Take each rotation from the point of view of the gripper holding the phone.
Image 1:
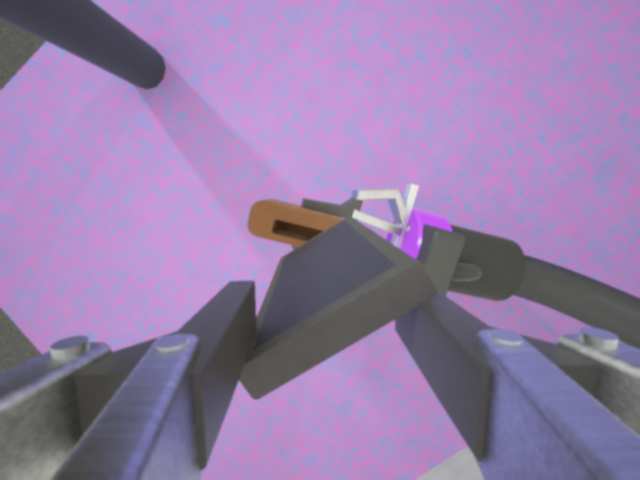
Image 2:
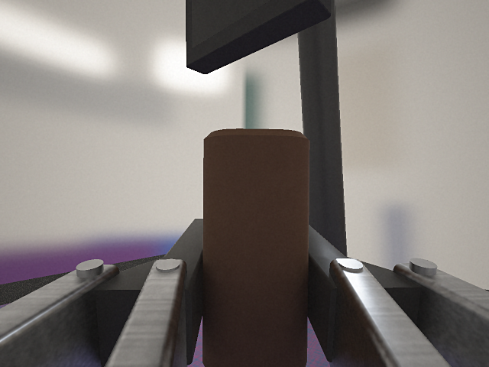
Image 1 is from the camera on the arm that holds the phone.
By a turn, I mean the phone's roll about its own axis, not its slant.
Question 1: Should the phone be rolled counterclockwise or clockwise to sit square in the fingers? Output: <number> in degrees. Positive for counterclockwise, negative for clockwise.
-31.4
